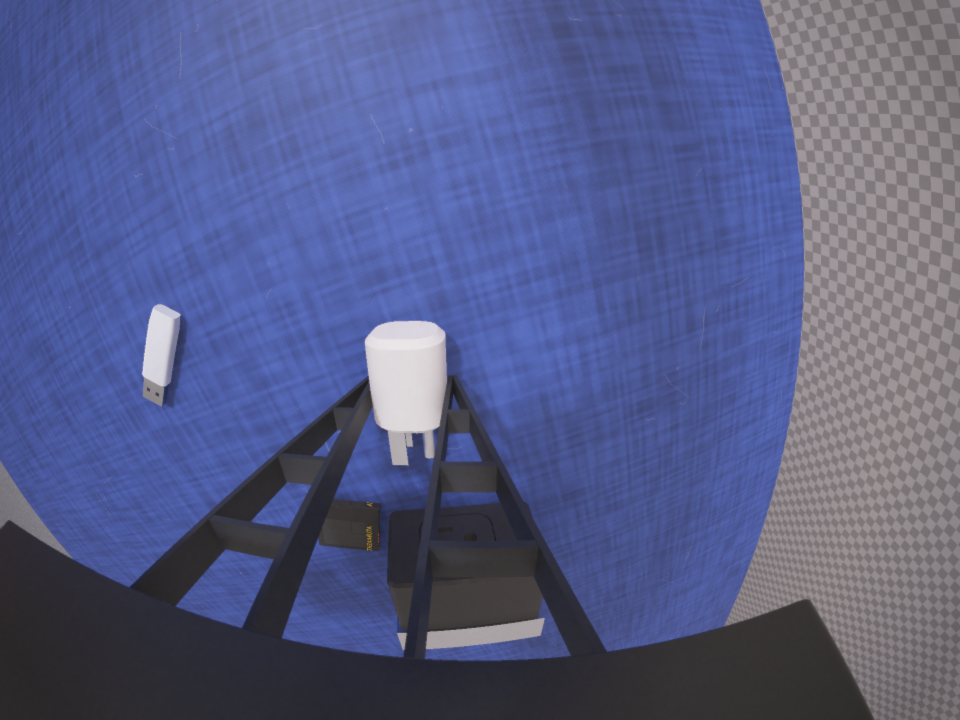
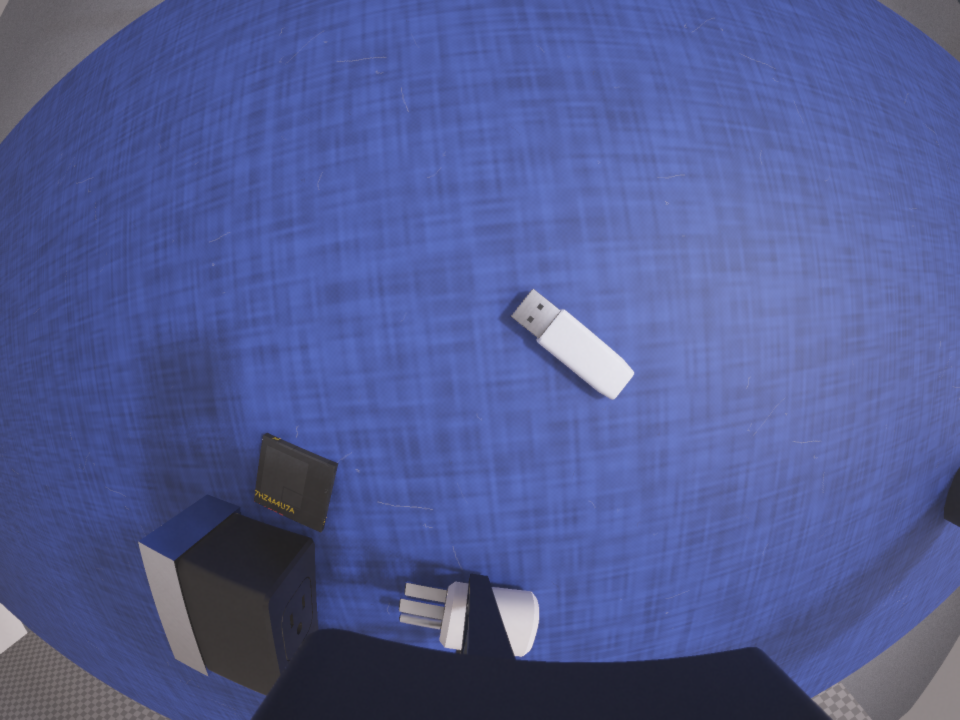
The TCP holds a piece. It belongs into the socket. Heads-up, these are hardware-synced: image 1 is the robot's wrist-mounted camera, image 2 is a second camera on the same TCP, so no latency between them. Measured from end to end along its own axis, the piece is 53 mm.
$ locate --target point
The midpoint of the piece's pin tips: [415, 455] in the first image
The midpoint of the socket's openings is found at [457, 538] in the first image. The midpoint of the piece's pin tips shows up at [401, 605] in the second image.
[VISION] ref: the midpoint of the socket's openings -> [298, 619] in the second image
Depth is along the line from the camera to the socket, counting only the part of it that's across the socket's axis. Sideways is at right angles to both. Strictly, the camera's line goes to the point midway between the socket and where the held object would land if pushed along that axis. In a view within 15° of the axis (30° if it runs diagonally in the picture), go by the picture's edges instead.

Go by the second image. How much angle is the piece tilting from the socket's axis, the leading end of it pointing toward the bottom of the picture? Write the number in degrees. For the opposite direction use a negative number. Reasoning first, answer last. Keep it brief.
Leading end at [401, 605]
50 mm back along its center line: [523, 623]
If it were straight, that would be at [523, 623]
The difference has a component of 0.0 px toward the bottom of the picture
At about 2.3 px/mm, that's 0.0 / 2.3 = 0.0 mm
Its tail end leans asin(0.0 / 50) = 0° that way
So: 0

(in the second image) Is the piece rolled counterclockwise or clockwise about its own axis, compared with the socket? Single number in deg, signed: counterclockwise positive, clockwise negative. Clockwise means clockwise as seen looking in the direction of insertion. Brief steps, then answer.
Across its leading end, its midline runs from [399, 620] to [403, 589]
Matched to the socket, that would run from [399, 619] to [402, 591]
So it's rolled about 8° clockwise
So: -8

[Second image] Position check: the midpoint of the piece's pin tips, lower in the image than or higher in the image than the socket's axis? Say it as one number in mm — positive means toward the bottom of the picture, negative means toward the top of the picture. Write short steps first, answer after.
Leading end at [401, 605], socket at [298, 619]
Gap along the axis ≈ 41.1 mm
Pushed straight in, it lands at [305, 580]
Its miss has a component of 39.3 px toward the top of the picture
Scale that way ≈ 2.23 px/mm
Offset = 39.3 / 2.23 = 17.6 mm
So: -17.6

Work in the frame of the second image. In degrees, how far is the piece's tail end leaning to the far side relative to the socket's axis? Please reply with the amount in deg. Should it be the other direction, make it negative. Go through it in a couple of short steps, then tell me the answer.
Leading end at [401, 605]
50 mm back along its center line: [523, 623]
If it were straight, that would be at [523, 623]
The difference has a component of 0.0 px to the near side
At about 0.5 px/mm, that's 0.0 / 0.5 = 0.0 mm
Its tail end leans asin(0.0 / 50) = 0° that way
So: 0
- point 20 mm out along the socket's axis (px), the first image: [455, 507]
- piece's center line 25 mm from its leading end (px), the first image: [410, 401]
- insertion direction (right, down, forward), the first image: [0.00, 0.92, 0.40]
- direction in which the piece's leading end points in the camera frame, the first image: [0.00, 0.92, 0.40]
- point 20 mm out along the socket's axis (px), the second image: [343, 633]
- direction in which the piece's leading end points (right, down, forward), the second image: [-0.99, -0.17, 0.01]
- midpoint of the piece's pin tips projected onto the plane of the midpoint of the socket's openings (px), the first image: [423, 524]

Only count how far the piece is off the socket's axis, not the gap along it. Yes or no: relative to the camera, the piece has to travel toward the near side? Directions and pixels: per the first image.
Yes
